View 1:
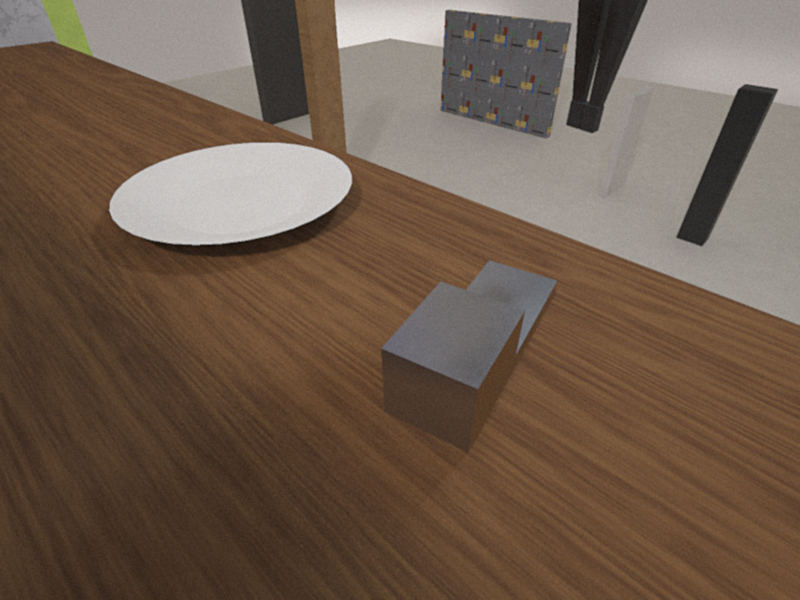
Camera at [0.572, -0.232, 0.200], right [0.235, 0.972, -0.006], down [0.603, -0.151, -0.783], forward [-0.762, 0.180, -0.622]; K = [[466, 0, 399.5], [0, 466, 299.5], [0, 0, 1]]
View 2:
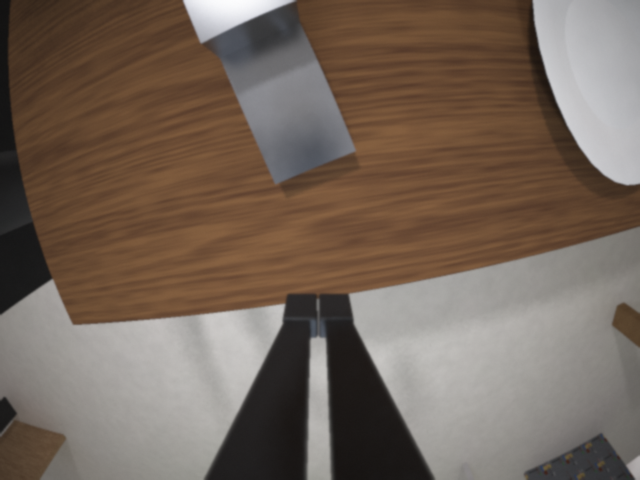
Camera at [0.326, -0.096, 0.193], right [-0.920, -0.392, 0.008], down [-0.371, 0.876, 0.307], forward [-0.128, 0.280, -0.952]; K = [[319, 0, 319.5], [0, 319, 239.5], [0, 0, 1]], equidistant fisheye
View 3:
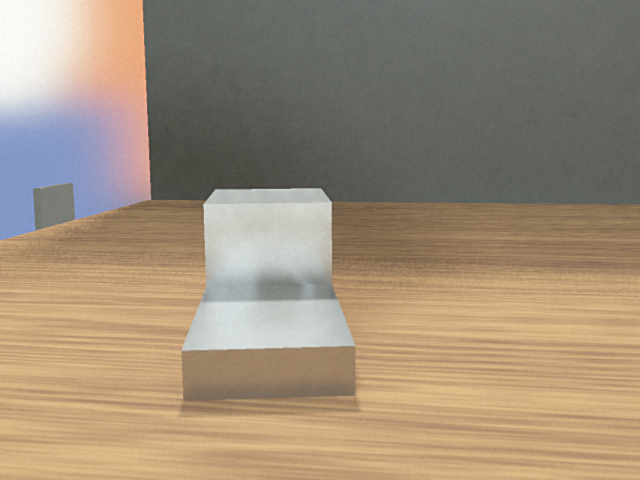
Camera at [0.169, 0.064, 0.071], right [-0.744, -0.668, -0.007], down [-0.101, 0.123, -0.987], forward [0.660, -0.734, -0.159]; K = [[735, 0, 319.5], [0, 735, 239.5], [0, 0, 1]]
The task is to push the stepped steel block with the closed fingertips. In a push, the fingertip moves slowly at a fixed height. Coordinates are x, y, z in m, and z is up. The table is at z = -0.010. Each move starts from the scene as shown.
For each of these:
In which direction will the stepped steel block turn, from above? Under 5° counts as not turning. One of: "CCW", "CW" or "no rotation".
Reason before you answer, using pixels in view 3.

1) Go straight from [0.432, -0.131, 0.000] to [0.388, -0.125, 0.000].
Center of mass: [269, 270]
Path: [174, 284] to [230, 302]
Looking along the push, its line passes 0.022 m right of the center of mass.
Pushing on the right turns it counterclockwise.
Answer: CCW

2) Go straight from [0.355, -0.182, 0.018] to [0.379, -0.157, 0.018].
Center of mass: [269, 270]
Path: [381, 248] to [300, 249]
The line of the push goes through the center of mass.
That leaves almost no lever to turn it.
Answer: no rotation
